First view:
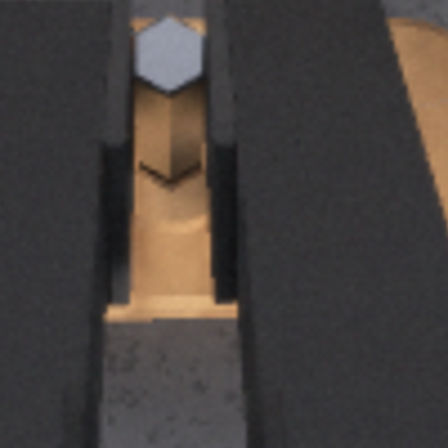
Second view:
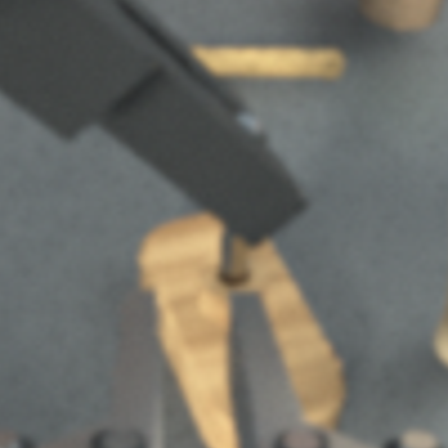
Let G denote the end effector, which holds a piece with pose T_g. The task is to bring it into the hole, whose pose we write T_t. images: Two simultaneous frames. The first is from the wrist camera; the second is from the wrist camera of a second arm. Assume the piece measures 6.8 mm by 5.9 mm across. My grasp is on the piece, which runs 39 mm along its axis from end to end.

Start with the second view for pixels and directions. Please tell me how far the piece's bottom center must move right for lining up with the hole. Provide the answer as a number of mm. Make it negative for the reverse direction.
+0.1
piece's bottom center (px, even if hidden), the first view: [170, 145]
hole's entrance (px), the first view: [170, 148]
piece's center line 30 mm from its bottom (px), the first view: [169, 79]
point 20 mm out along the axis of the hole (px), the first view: [169, 107]
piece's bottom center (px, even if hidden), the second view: [233, 267]
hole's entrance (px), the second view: [233, 274]
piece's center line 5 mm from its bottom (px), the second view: [234, 251]
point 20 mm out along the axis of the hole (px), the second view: [238, 205]
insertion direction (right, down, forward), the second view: [0.02, 0.63, 0.78]
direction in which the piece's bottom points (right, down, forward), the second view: [0.02, 0.63, 0.78]
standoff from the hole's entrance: 2.0 mm
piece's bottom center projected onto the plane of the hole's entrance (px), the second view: [233, 274]
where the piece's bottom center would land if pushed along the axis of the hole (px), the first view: [170, 149]
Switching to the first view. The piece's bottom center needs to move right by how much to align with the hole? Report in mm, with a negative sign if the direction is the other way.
0.0
